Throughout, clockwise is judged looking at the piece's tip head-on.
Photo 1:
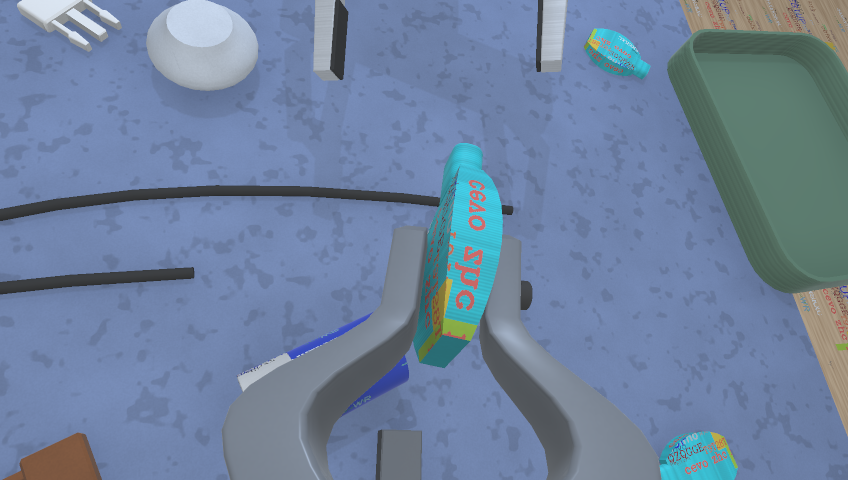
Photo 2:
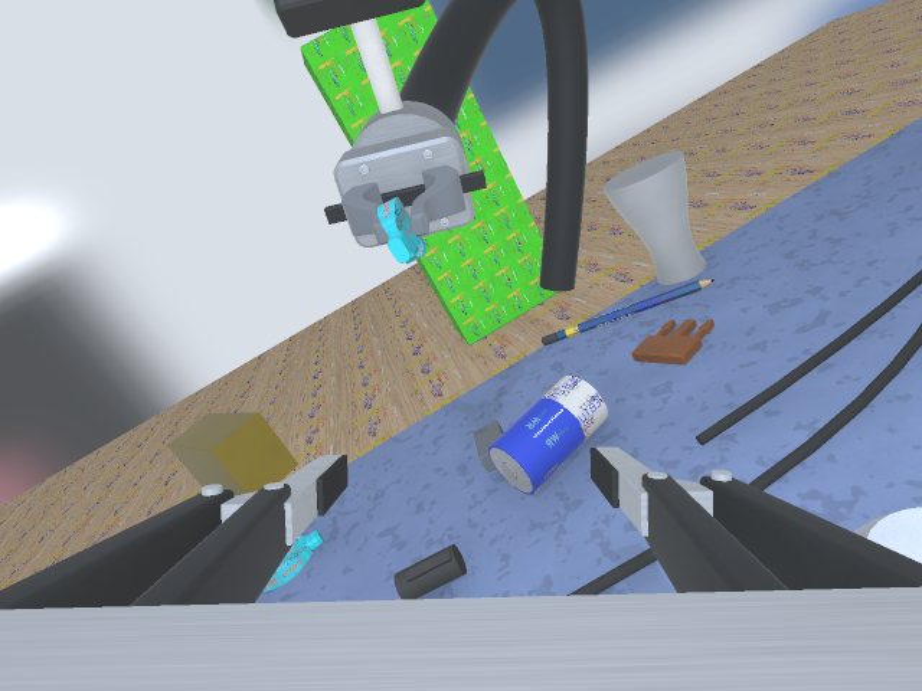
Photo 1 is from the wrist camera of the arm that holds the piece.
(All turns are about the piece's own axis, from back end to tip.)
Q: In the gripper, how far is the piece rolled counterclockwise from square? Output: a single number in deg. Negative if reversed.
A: 15
